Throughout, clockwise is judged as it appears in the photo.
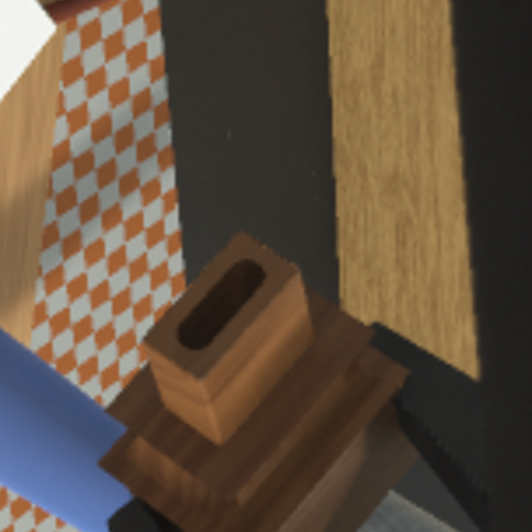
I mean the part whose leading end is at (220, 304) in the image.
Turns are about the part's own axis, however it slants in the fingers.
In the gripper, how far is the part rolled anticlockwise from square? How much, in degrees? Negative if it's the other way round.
+16

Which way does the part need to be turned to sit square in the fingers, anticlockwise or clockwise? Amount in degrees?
clockwise, 16 deg
